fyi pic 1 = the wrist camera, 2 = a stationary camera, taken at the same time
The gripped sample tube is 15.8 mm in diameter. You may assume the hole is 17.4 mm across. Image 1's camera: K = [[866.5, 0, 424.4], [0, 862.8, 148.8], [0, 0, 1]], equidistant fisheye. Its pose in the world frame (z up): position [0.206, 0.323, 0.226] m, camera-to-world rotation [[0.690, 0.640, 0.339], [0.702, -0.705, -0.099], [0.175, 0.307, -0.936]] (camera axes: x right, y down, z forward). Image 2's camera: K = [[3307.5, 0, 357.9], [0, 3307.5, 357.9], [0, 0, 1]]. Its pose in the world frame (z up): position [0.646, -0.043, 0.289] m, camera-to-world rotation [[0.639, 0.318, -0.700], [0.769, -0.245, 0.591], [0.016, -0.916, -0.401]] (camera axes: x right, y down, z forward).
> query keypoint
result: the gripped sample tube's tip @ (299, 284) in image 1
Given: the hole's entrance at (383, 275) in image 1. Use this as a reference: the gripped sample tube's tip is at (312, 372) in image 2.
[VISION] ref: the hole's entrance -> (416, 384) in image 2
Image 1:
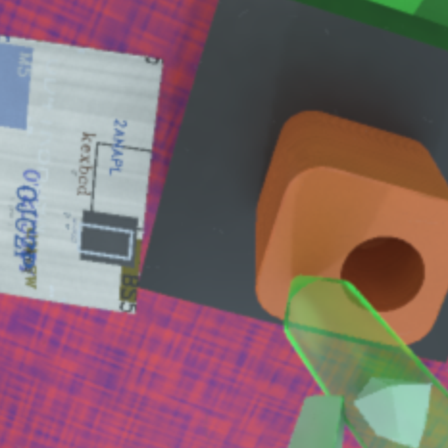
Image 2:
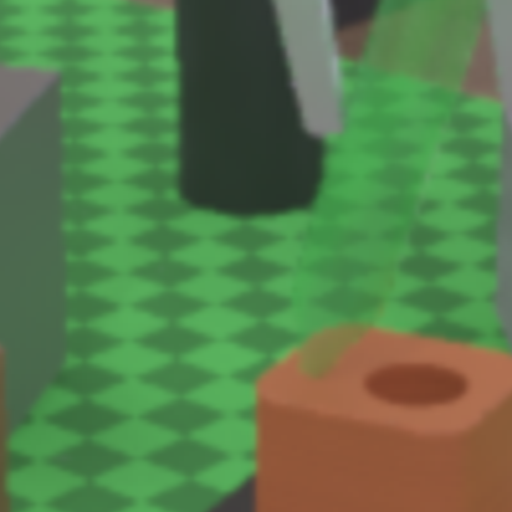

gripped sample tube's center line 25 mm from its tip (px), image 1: (345, 343)
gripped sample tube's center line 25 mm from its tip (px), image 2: (356, 237)
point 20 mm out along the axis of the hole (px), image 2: (418, 270)
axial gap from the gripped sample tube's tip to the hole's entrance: 1.3 mm
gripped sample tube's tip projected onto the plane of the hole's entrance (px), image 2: (312, 379)
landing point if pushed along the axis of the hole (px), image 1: (299, 281)
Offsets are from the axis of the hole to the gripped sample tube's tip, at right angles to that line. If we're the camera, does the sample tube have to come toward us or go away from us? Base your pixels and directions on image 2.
toward us
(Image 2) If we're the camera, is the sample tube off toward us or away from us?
away from us
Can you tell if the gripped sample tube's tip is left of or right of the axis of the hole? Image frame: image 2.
left
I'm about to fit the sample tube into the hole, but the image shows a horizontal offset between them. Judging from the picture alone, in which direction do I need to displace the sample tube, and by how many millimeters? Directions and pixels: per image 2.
Right, 17.0 mm.
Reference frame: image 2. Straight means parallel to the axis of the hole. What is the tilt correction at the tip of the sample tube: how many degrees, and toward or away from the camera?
2° toward the camera
